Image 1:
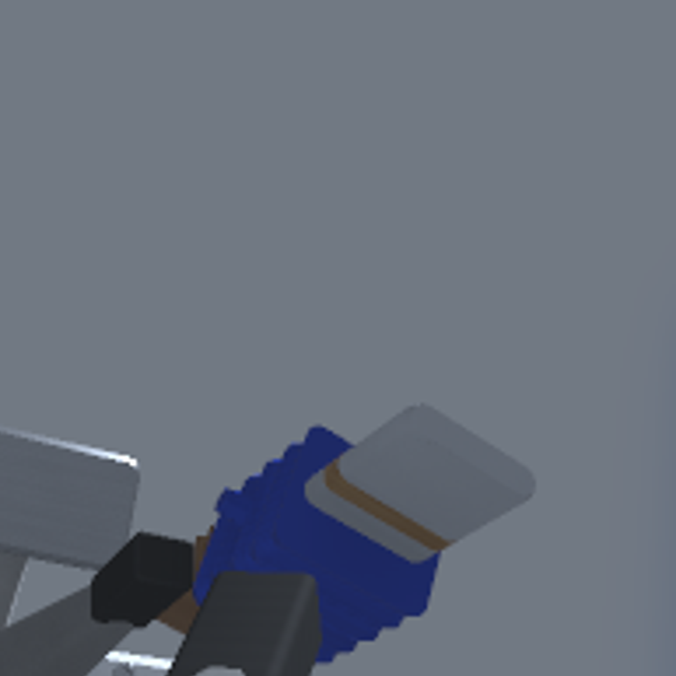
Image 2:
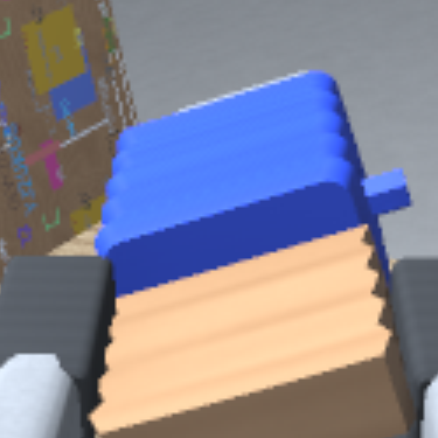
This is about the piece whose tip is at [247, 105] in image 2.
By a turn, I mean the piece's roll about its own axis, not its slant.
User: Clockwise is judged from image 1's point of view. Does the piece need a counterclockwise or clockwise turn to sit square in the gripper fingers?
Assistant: counterclockwise
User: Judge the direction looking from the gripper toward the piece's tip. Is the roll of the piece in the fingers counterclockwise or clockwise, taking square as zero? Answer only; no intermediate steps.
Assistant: counterclockwise
